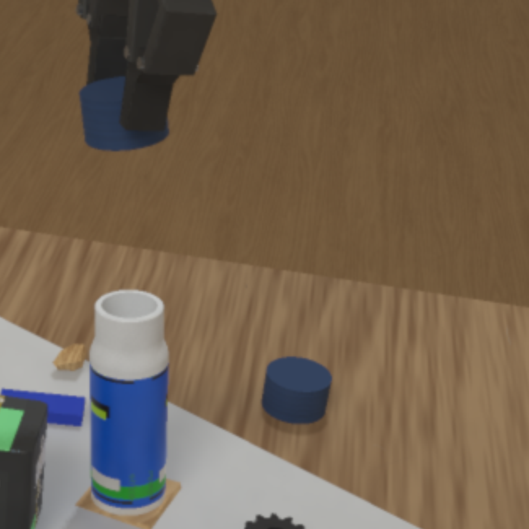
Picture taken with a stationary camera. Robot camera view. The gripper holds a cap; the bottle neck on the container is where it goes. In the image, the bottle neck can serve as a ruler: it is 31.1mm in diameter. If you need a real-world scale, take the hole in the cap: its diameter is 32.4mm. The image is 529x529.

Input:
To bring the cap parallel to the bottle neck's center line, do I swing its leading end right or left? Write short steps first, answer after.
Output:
Leading end at (127, 137)
20 mm back along its center line: (122, 90)
If it were straight, that would be at (127, 91)
The difference has a component of 5.1 px left
At about 2.41 px/mm, that's 5.1 / 2.41 = 2.1 mm
Its tail end leans asin(2.1 / 20) = 6° that way, so its leading end points right
Final answer: Left
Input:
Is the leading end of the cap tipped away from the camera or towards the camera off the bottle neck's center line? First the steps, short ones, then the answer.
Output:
If it were straight, the cap would be seen about 70° from end-on
It's seen about 72° from end-on
Its tail end leans 72 - 70 = 2° away from the camera, so its leading end points towards the camera
Final answer: Towards
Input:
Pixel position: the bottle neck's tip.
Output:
(129, 305)
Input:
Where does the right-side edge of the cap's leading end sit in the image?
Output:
(169, 133)
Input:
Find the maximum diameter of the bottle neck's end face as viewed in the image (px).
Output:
66
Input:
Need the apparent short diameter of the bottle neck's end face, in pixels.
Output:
30
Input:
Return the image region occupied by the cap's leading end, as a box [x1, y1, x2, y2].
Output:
[85, 123, 169, 151]
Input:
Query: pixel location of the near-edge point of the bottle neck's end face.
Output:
(129, 320)
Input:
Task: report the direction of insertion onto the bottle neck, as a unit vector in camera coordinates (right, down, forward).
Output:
[-0.02, 0.87, 0.49]
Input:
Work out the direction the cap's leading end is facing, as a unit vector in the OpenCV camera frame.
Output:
[0.09, 0.88, 0.46]
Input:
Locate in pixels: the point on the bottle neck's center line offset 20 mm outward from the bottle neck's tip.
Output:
(129, 264)
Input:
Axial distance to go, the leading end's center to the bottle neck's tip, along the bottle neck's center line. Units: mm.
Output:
79.8 mm
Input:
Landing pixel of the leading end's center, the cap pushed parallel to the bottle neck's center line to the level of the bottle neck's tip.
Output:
(126, 305)
